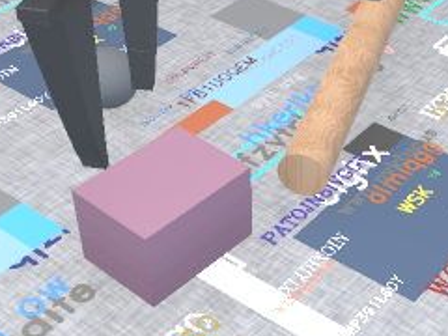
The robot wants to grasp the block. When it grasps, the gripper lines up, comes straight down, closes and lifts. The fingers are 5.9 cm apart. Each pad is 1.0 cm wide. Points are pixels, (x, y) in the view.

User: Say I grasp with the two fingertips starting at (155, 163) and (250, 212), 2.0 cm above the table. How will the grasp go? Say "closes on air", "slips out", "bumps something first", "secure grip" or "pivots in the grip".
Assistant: secure grip
